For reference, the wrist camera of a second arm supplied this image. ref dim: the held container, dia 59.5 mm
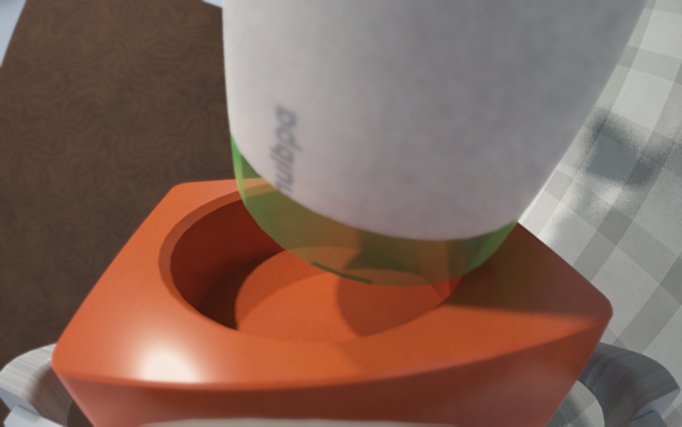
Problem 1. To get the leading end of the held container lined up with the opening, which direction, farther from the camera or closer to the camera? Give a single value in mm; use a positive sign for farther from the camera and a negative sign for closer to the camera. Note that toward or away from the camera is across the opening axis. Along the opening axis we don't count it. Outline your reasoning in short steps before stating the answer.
Leading end at [378, 166], opening at [316, 228]
Gap along the axis ≈ 13.0 mm
Pushed straight in, it lands at [376, 221]
Its miss has a component of 7.4 px farther from the camera
Scale that way ≈ 1.98 px/mm
Offset = 7.4 / 1.98 = 3.7 mm
Answer: -3.7
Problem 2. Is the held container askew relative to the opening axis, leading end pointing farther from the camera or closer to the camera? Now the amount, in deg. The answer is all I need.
Farther, 25°
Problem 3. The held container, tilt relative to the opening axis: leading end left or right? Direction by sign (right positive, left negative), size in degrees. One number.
-8
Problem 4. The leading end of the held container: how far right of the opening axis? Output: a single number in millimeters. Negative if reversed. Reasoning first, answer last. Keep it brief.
Leading end at [378, 166], opening at [316, 228]
Gap along the axis ≈ 13.0 mm
Pushed straight in, it lands at [376, 221]
Its miss has a component of 59.7 px right
Scale that way ≈ 4.52 px/mm
Offset = 59.7 / 4.52 = 13.2 mm
Answer: 13.2
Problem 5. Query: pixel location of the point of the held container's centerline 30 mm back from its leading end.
[414, 32]
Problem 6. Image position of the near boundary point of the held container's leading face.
[376, 280]
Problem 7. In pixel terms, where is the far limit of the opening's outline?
[325, 180]
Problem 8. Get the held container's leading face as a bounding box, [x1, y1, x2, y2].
[245, 97, 498, 280]
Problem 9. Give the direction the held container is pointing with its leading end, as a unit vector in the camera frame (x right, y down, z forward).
[-0.13, 0.64, 0.75]
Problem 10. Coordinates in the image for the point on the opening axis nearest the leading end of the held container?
[314, 170]
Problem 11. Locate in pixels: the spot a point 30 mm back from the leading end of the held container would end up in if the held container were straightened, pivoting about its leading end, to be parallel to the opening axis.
[381, 22]
